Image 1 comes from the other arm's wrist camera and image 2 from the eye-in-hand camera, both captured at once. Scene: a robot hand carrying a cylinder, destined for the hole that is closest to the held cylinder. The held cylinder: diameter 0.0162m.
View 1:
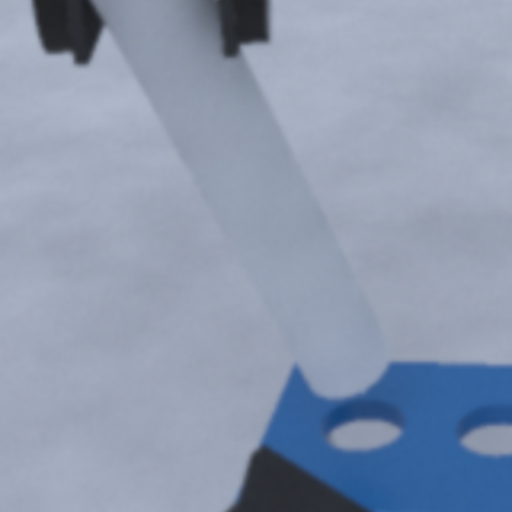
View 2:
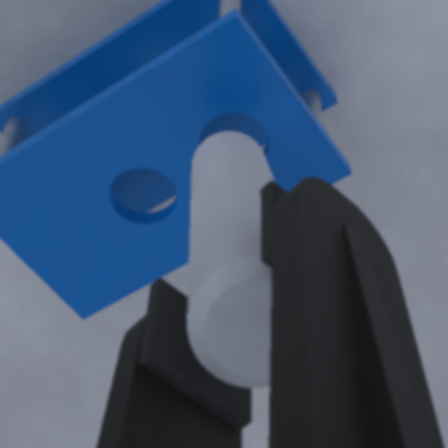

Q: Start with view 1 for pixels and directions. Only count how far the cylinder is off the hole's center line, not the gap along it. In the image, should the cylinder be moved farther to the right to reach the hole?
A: Yes
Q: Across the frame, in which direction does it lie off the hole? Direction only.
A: left
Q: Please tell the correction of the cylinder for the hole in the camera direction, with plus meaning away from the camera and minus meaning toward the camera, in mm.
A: +2.6 mm
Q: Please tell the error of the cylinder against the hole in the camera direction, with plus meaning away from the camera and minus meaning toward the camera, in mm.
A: -2.6 mm
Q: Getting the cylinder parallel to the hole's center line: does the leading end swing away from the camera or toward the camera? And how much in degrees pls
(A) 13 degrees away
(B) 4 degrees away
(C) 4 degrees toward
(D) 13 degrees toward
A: D
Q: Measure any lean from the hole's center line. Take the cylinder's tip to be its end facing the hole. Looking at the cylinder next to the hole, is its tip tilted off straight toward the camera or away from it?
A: Its tip is tilted off away from the camera.
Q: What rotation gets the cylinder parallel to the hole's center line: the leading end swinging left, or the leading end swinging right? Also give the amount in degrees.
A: Left, 17 degrees
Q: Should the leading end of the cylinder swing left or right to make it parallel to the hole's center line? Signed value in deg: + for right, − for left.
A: -17
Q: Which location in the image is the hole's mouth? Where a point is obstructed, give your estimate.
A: [362, 424]
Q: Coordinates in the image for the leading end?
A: [352, 370]
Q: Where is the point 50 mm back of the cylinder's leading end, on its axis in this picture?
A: [248, 175]
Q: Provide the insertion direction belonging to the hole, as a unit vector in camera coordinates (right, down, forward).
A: [-0.01, 0.93, 0.37]
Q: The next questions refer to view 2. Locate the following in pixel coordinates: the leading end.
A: [228, 166]
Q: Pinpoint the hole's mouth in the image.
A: [234, 143]
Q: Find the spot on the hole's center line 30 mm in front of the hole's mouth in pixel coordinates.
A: [233, 220]
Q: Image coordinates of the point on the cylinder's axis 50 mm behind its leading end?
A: [239, 225]
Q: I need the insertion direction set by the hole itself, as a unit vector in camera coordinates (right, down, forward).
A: [-0.01, -0.52, 0.85]
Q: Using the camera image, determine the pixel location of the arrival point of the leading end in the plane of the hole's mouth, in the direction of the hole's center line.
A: [229, 134]
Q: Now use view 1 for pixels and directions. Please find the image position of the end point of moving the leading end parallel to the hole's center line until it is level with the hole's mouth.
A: [356, 432]
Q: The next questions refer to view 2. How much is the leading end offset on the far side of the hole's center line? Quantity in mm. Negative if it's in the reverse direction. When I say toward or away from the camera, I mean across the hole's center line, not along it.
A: -2.6
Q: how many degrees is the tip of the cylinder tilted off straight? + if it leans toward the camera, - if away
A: -22°
